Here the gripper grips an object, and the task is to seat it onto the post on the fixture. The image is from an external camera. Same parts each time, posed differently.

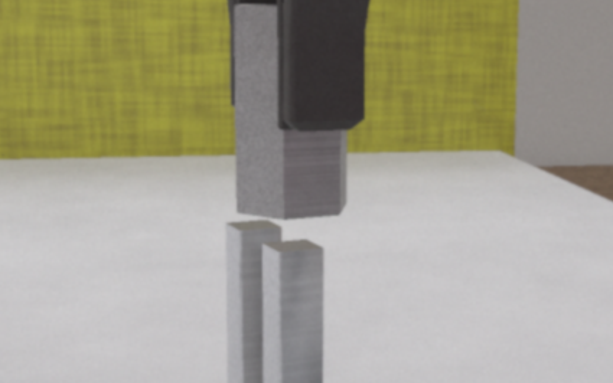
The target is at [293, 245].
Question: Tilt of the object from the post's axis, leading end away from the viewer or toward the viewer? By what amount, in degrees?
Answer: 0°
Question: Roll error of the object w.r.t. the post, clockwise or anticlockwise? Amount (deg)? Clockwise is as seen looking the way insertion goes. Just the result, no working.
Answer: 0°
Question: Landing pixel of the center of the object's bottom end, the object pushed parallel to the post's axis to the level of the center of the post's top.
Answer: [293, 245]

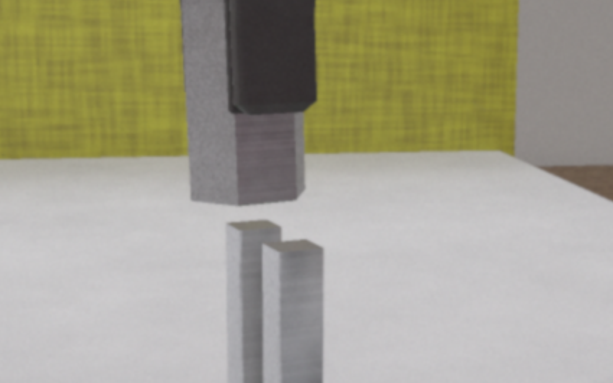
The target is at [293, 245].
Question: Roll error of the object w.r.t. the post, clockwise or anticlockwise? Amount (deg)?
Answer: 0°
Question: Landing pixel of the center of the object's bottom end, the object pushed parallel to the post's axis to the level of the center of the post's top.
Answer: [250, 248]

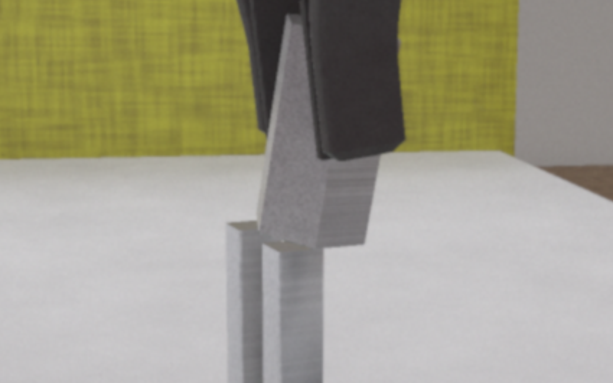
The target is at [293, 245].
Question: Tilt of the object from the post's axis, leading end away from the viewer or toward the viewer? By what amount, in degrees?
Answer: away, 6°
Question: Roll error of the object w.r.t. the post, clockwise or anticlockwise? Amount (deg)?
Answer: anticlockwise, 13°
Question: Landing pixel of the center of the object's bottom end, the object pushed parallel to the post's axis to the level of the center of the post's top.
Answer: [309, 253]

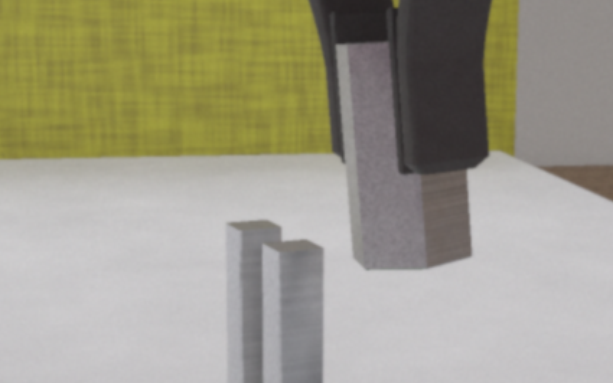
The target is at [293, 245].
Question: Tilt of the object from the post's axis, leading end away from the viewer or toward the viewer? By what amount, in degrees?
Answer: toward, 2°
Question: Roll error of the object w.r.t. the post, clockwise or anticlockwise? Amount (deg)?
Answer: anticlockwise, 16°
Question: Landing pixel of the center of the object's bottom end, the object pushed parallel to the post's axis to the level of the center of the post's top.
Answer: [412, 269]
